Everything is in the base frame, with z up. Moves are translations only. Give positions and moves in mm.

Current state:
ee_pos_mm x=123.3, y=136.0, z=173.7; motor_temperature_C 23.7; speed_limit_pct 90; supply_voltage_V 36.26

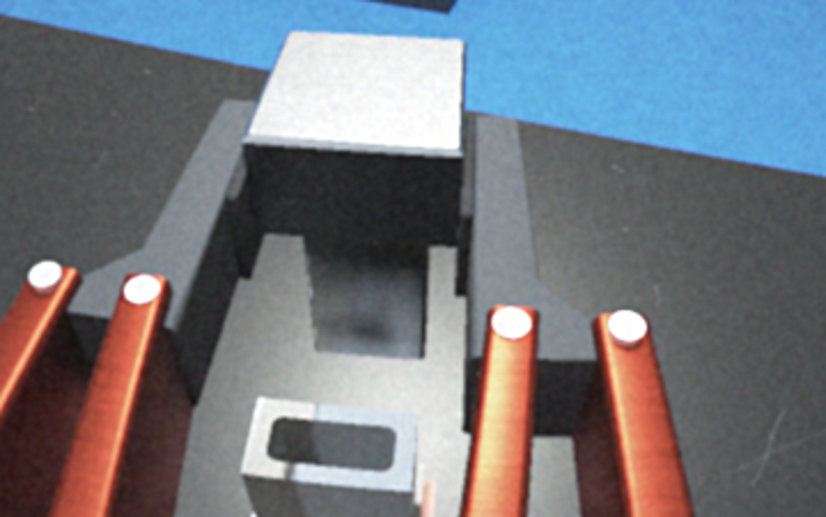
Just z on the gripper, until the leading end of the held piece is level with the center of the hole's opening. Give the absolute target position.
x=123.3, y=136.0, z=162.7
